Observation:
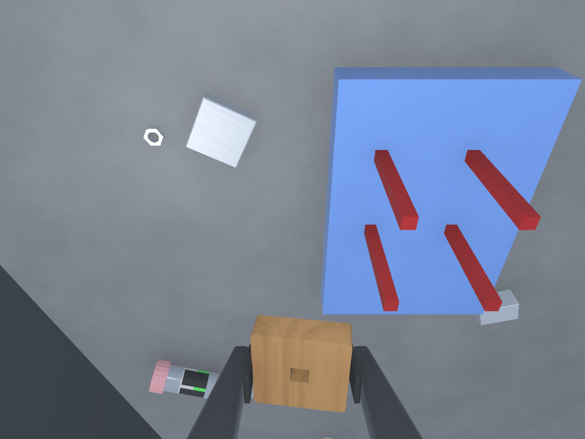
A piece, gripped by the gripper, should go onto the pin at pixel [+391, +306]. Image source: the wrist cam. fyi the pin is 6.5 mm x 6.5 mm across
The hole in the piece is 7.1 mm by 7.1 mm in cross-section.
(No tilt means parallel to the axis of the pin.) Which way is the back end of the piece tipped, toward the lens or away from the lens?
Toward the lens
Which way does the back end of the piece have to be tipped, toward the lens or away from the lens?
Away from the lens
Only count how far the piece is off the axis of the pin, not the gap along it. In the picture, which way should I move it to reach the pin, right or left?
right
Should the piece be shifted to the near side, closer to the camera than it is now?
No
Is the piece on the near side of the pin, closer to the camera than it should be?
Yes
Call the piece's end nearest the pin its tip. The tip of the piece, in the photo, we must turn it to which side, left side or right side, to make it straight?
left
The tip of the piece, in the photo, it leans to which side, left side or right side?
right
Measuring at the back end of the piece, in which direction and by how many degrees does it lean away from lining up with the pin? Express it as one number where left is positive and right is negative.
+6°
